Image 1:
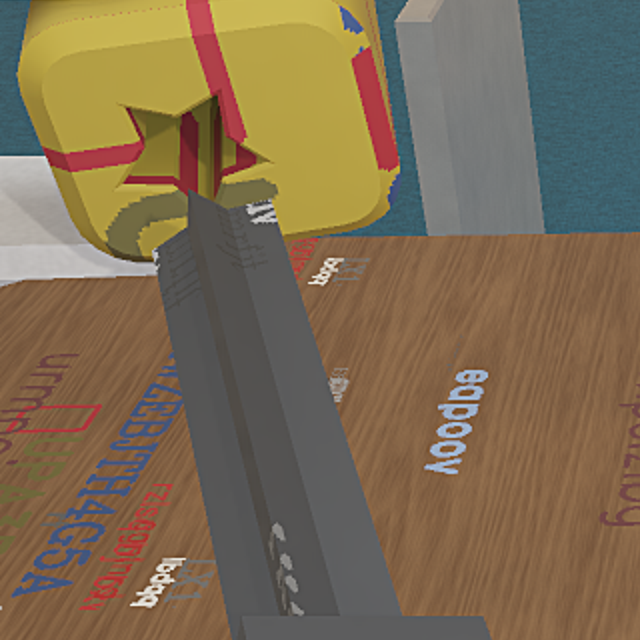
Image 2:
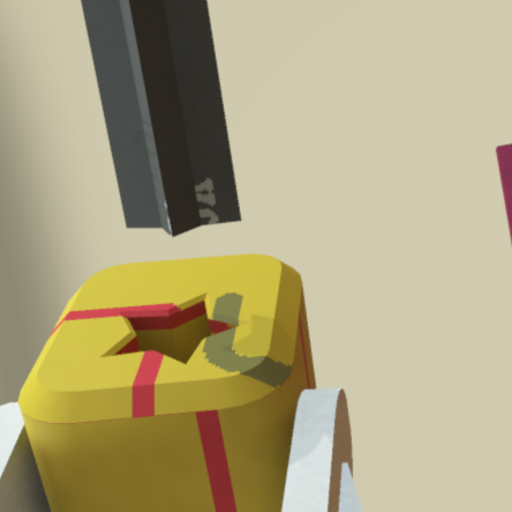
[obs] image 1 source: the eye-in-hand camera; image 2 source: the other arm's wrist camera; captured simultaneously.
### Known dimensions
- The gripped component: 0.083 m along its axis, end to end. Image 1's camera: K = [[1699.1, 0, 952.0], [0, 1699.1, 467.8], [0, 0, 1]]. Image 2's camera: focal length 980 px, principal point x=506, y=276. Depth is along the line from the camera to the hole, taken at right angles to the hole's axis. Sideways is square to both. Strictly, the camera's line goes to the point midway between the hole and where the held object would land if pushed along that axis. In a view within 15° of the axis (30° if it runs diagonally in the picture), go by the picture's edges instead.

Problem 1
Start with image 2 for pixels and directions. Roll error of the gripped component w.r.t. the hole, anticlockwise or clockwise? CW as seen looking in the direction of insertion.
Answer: clockwise

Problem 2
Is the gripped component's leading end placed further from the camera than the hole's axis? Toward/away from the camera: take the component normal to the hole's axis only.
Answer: yes

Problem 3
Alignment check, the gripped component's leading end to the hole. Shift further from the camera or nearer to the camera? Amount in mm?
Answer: 1 mm nearer

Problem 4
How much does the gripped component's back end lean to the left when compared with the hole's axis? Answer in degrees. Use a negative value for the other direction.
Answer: -1

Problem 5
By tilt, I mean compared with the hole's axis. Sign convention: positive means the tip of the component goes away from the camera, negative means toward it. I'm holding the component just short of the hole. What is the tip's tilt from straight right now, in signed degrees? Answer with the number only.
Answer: -7
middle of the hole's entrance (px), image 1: x=188, y=155
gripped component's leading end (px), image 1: x=221, y=240
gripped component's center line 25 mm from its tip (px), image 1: x=264, y=402
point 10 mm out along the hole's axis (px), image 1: x=187, y=214
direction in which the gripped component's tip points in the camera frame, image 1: [-0.43, -0.58, 0.69]
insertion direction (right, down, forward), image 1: [-0.31, -0.62, 0.72]
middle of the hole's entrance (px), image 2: x=173, y=328
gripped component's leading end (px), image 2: x=189, y=219
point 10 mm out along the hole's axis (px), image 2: x=154, y=233
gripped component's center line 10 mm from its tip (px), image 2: x=170, y=112
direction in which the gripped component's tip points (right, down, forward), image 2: [0.06, 0.93, 0.35]
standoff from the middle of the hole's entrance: 10 mm
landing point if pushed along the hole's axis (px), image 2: x=207, y=315
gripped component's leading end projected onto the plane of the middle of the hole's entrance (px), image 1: x=221, y=180

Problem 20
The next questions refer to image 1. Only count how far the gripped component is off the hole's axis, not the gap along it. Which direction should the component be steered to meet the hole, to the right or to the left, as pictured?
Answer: It should be steered to the left.

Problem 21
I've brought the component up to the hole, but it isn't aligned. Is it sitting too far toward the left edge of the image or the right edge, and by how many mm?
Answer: The right edge, 3 mm
